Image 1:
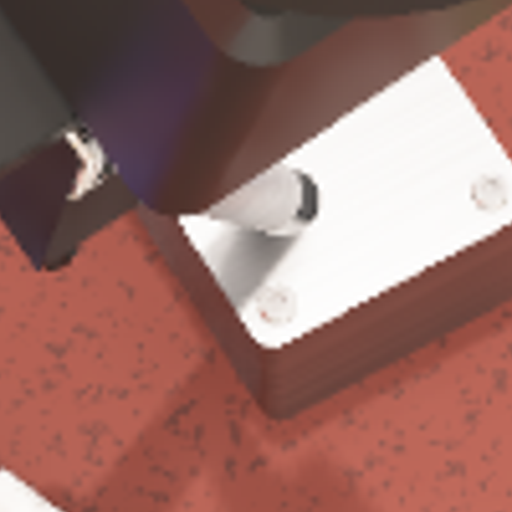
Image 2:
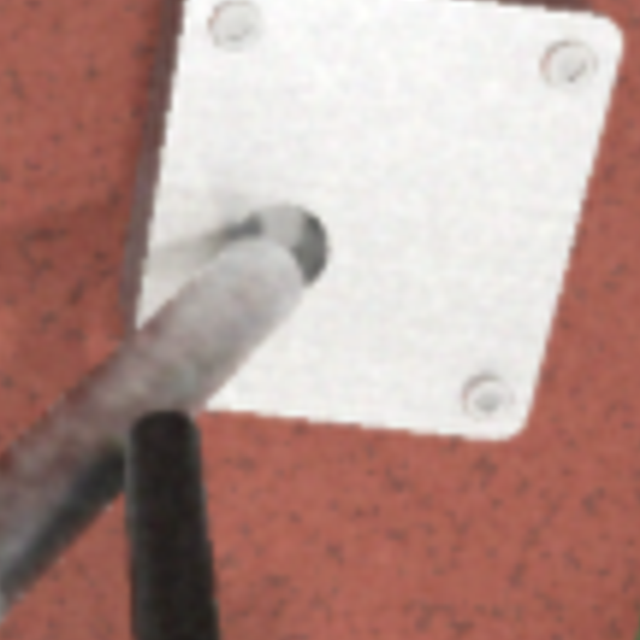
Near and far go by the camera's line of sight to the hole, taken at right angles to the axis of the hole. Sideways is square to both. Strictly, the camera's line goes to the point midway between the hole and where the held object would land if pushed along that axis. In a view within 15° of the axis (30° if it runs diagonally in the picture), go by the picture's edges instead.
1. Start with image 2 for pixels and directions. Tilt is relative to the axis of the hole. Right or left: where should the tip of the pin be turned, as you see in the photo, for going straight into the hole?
left
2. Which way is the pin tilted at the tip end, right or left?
Right
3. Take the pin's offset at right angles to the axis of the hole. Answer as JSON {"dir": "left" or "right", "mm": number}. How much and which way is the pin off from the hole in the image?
{"dir": "left", "mm": 3.2}
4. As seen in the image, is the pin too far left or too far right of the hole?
Too far left
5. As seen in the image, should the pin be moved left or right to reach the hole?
Right
